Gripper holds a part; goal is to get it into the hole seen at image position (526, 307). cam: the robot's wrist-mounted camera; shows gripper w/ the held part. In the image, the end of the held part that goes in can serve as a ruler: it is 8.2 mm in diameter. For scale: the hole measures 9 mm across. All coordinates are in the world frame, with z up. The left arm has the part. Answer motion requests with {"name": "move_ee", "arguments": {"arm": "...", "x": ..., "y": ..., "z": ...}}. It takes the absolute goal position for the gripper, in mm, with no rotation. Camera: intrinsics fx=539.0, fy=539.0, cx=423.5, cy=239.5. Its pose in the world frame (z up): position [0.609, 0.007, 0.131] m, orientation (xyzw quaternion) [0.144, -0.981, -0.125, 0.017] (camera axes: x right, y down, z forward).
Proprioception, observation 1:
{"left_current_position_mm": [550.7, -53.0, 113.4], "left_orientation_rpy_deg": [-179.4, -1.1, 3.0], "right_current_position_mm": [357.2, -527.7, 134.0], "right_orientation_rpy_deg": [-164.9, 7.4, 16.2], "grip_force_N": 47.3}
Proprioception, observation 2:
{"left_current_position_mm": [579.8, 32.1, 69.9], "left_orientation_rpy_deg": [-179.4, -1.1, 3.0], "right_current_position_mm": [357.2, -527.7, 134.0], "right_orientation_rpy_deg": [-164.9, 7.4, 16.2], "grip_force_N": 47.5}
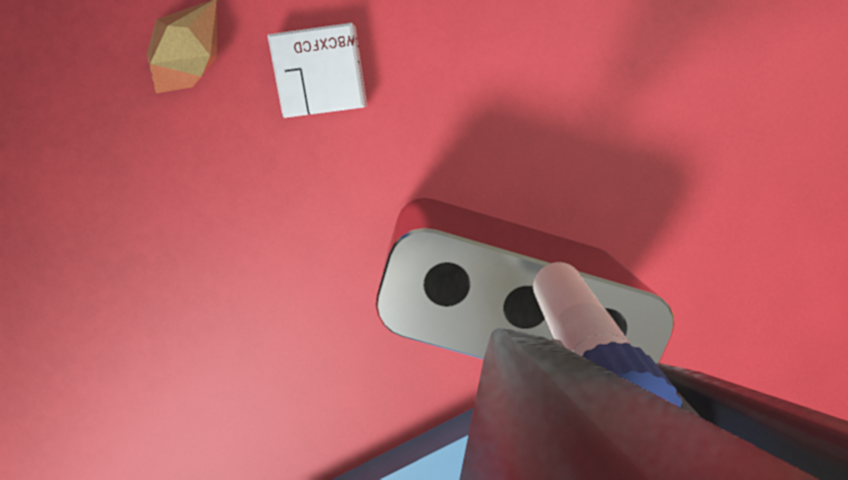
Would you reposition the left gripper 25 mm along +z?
{"name": "move_ee", "arguments": {"arm": "left", "x": 579.8, "y": 32.1, "z": 94.9}}
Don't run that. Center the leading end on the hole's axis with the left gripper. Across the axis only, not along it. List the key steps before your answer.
Now at [579.8, 32.1, 69.9]
Move by [0.9, 8.5, 0.0]
x: 579.8 + 0.9 = 580.7
y: 32.1 + 8.5 = 40.6
z: 69.9 + 0.0 = 69.9
=> {"name": "move_ee", "arguments": {"arm": "left", "x": 580.7, "y": 40.6, "z": 69.9}}
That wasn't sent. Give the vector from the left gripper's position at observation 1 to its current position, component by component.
[29.1, 85.1, -43.5]
